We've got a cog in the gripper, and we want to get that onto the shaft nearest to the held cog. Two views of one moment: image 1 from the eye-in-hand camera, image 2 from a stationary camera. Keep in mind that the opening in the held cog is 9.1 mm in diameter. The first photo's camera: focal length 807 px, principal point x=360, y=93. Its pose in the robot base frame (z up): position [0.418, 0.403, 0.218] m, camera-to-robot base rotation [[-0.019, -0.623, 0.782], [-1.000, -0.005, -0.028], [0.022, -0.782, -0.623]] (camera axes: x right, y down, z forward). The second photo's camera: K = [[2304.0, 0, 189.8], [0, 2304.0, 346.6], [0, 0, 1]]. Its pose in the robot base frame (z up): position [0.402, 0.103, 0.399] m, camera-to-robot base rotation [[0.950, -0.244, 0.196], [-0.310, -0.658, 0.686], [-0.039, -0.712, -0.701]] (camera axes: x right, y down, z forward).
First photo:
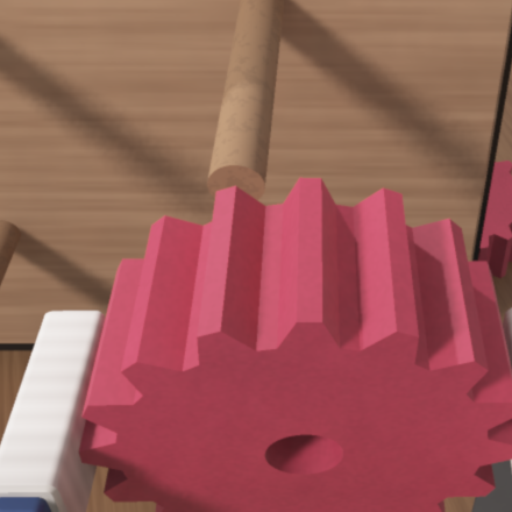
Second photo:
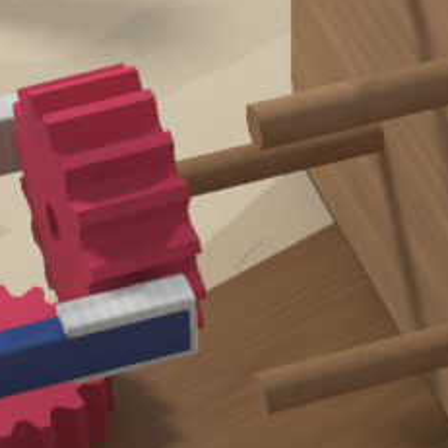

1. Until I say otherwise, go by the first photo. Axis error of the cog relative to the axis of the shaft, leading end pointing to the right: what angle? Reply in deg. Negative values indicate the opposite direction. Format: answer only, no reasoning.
-1
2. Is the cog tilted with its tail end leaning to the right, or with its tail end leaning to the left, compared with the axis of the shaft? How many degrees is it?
1 degree right
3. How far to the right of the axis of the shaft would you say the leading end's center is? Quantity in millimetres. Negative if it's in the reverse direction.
12
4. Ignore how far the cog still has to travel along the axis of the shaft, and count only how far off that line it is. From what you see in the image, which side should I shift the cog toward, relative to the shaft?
The left
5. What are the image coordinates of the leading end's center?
x=305, y=312
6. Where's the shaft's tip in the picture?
x=236, y=186
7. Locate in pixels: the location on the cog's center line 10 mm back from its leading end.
x=305, y=379
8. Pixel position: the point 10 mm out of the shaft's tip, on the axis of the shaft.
x=229, y=235
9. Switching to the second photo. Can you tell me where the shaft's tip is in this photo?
x=253, y=127
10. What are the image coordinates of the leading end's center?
x=158, y=200
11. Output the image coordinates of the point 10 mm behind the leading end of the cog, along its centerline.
x=105, y=214
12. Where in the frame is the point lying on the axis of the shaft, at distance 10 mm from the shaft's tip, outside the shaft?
x=202, y=139
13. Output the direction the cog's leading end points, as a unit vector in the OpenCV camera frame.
[0.94, -0.26, 0.21]
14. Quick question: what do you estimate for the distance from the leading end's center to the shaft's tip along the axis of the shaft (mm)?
22
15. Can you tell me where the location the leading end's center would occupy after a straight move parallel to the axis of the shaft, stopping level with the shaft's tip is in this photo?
x=274, y=172
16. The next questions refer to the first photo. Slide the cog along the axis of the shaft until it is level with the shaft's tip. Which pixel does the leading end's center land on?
x=310, y=193
